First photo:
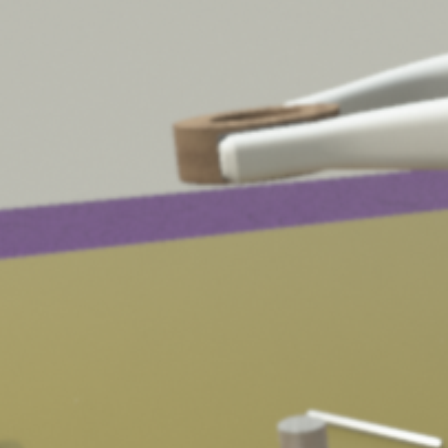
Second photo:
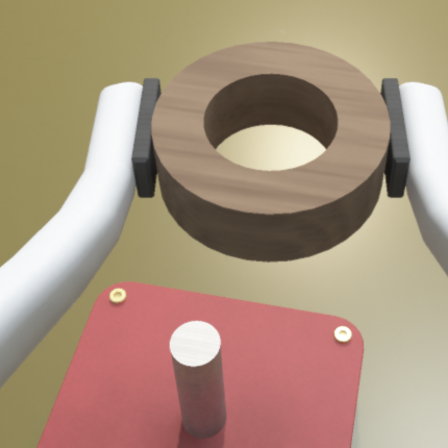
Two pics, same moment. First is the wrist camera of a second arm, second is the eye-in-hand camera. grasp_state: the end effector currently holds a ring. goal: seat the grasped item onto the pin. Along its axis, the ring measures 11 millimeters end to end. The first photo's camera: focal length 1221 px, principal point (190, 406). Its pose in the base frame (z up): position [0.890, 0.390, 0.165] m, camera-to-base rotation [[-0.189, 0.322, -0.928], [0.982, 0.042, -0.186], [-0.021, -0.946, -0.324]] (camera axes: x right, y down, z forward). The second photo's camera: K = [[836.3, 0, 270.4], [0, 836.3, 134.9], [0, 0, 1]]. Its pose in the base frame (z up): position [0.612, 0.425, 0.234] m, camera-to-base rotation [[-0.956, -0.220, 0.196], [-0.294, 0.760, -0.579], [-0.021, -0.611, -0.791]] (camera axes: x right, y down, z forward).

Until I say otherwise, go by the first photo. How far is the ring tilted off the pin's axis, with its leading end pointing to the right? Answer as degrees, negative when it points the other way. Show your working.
Leading end at (260, 170)
10 mm back along its center line: (256, 121)
If it were straight, that would be at (255, 121)
The difference has a component of 0.7 px to the right
At about 4.89 px/mm, that's 0.7 / 4.89 = 0.1 mm
Its rear end leans asin(0.1 / 10) = 1° that way, so its leading end points to the left
=> -1
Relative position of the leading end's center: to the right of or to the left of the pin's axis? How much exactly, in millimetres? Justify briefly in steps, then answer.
Leading end at (260, 170), pin at (301, 423)
Gap along the axis ≈ 51.2 mm
Pushed straight on, it lands at (287, 402)
Its miss has a component of 12.2 px to the left
Scale that way ≈ 4.67 px/mm
Offset = 12.2 / 4.67 = 2.6 mm
=> left, 2.6 mm
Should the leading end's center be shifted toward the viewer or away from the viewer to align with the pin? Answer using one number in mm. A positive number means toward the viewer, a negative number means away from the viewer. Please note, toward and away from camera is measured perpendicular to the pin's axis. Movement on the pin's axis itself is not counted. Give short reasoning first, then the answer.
The first photo: leading end at (260, 170), pin at (301, 423)
The second photo: leading end at (270, 170), pin at (195, 343)
Let g be the gap along the axis, d the offset away from the first photo's camera, and s the offset to the right in the first photo
s ≈ -2.6 mm
In the first photo it looks 53.2 mm out along the axis: 0.94 g + 0.34 d = 53.2
In the second photo it looks 14.8 mm across the axis (right is positive): 0.95 d - 0.32 s = 14.8
Solving: g = 51.3 mm, d = 14.7 mm
=> +14.7
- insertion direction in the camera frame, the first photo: [0.13, 0.94, 0.31]
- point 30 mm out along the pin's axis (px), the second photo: (183, 253)
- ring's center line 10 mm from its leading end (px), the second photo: (270, 125)
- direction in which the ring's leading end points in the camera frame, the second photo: [0.00, 0.68, 0.73]
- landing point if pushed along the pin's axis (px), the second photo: (270, 341)
